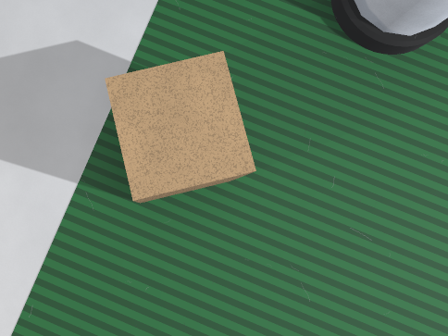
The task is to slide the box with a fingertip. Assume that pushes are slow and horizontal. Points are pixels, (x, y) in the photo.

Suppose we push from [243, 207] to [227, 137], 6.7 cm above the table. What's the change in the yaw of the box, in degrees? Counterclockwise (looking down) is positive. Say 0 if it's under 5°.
35
